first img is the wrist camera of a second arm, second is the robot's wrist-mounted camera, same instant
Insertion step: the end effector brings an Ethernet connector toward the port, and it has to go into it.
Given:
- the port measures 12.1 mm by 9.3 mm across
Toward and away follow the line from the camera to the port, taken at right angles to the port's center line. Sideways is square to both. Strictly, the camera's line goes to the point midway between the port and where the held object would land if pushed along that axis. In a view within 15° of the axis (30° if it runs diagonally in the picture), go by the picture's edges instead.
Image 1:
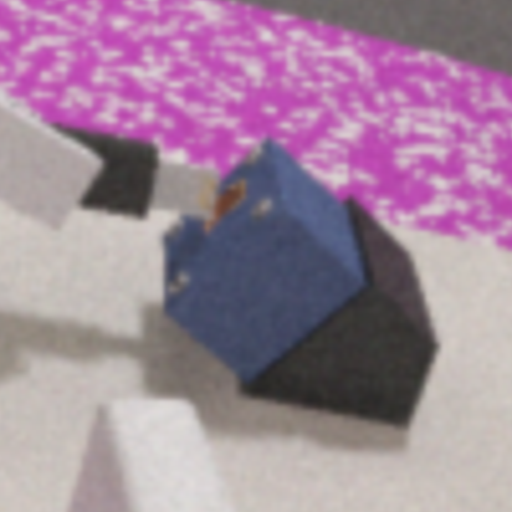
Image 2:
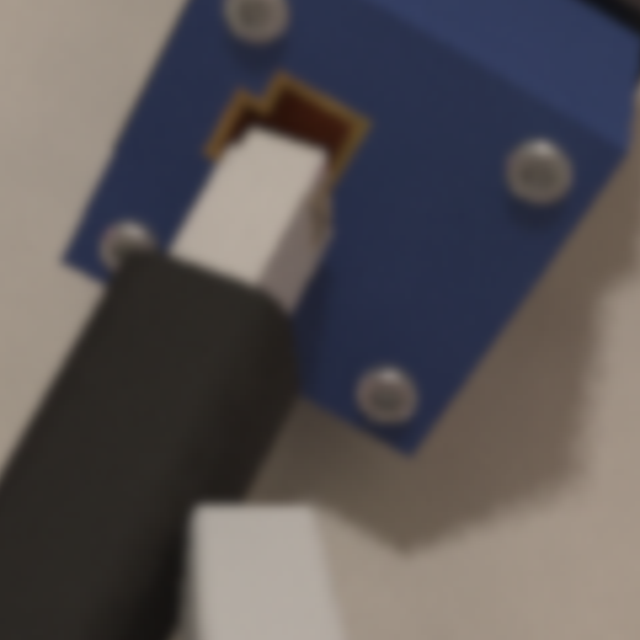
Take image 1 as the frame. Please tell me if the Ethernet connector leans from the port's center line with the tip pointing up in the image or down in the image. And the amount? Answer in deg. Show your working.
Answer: Tip at (214, 194)
20 mm back along its center line: (131, 177)
If it were straight, that would be at (152, 140)
The difference has a component of 42.1 px down in the image
At about 4.25 px/mm, that's 42.1 / 4.25 = 9.9 mm
Its back end leans asin(9.9 / 20) = 30° that way, so its tip points up in the image
Answer: 30° up
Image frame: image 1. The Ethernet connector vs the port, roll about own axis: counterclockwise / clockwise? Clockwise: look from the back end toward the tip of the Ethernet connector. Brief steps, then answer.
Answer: Across its tip, its midline runs from (209, 218) to (218, 170)
Matched to the port, that would run from (208, 215) to (219, 172)
So it's rolled about 21° counterclockwise
Answer: counterclockwise
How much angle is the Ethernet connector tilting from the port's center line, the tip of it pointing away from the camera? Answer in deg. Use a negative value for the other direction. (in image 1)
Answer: -11
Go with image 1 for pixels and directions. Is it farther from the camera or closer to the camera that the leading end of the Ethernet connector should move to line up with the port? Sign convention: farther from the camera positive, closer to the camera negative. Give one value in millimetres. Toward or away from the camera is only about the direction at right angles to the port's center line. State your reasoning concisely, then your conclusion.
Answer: Image 1: tip at (214, 194), port at (224, 205)
Image 2: tip at (294, 180), port at (289, 158)
Let g be the gap along the axis, d the offset away from image 1's camera, and s the offset downward in image 1
s ≈ -0.3 mm
In image 1 it looks 3.5 mm out along the axis: 0.93 g + 0.37 d = 3.5
In image 2 it looks 1.2 mm across the axis (right is positive): -0.96 d + 0.28 s = 1.2
Solving: g = 4.3 mm, d = -1.3 mm
Answer: 1.3
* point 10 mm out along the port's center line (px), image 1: (194, 178)
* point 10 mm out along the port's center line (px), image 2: (263, 209)
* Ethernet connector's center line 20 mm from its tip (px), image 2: (190, 370)
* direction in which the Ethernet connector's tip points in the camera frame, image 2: [0.47, -0.86, 0.22]
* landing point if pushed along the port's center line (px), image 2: (304, 159)
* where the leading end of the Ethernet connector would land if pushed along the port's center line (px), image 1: (226, 205)
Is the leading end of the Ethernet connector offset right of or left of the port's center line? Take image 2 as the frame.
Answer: right
